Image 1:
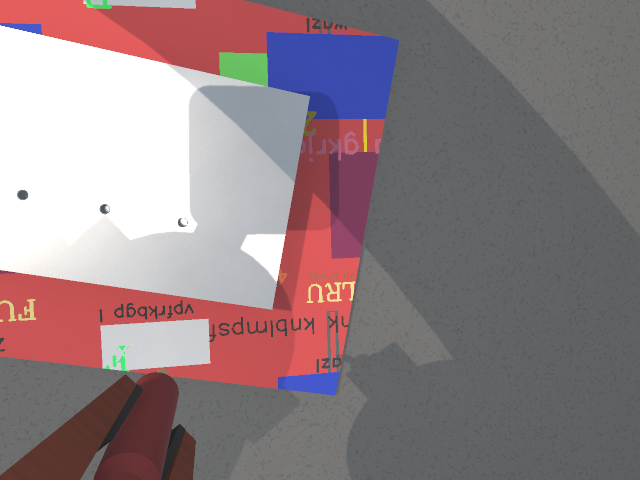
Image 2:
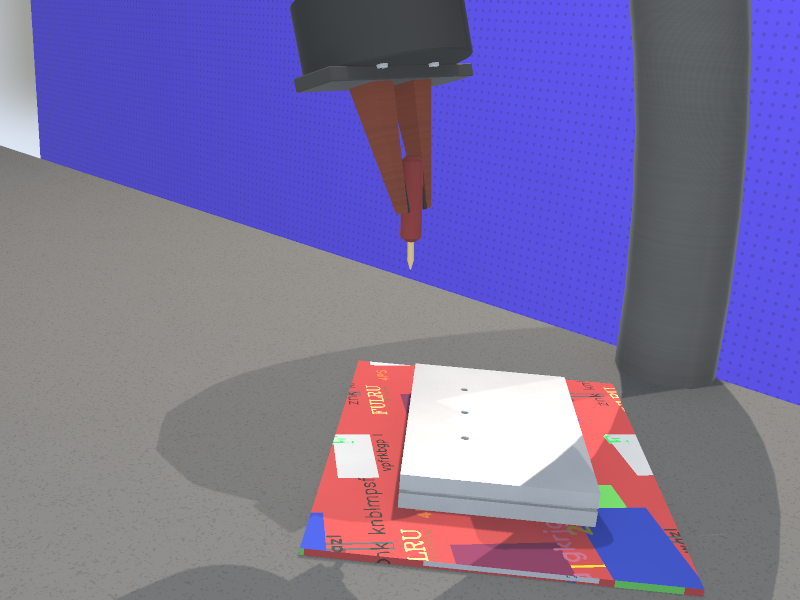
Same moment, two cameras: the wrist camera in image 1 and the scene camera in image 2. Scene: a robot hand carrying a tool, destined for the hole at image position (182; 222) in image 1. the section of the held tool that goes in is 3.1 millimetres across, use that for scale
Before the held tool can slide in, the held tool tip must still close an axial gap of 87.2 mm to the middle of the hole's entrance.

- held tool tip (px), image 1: (163, 368)
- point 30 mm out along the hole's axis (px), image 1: (176, 224)
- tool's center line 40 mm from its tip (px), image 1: (137, 449)
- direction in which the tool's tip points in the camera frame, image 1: [-0.18, -0.11, 0.98]
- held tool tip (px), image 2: (410, 269)
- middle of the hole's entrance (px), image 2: (465, 438)
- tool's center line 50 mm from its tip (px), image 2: (412, 161)
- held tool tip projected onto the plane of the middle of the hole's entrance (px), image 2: (397, 437)
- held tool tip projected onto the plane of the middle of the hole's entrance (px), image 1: (185, 306)

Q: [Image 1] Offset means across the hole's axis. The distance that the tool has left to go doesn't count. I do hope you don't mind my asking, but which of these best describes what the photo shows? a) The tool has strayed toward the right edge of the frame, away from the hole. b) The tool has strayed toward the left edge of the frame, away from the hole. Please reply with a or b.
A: a

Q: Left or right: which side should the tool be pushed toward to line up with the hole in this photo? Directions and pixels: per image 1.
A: left

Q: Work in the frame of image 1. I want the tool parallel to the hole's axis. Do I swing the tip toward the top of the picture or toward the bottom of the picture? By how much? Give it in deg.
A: down, 3°

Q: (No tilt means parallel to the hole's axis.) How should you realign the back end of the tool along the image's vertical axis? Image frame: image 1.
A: Tilt it up

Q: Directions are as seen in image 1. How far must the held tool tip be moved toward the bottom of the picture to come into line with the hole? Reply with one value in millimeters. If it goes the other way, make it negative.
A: -34
